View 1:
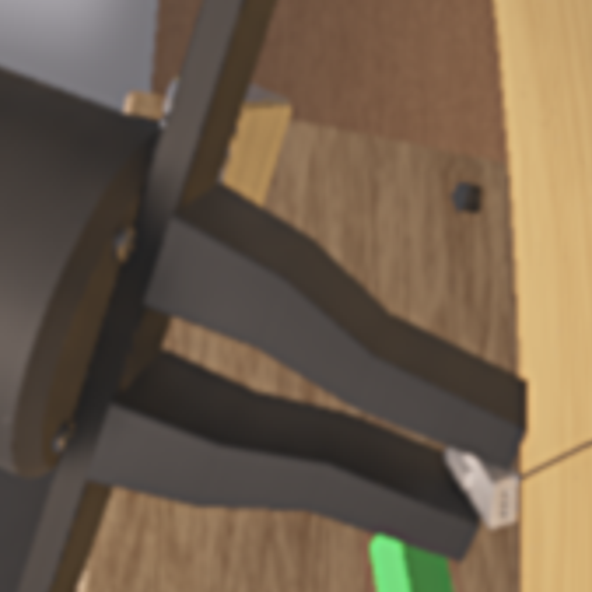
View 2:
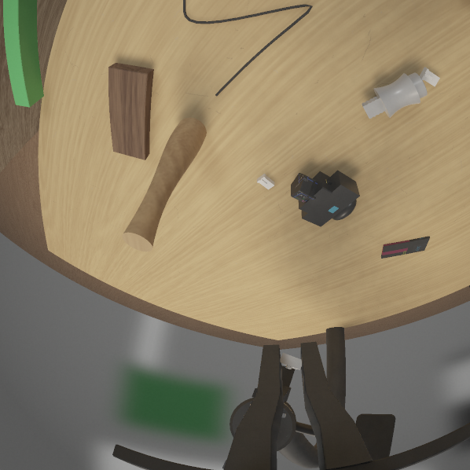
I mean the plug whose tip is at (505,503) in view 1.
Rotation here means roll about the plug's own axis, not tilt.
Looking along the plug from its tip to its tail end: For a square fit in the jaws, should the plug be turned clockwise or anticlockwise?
clockwise
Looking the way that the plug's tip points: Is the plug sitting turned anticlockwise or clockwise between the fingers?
clockwise
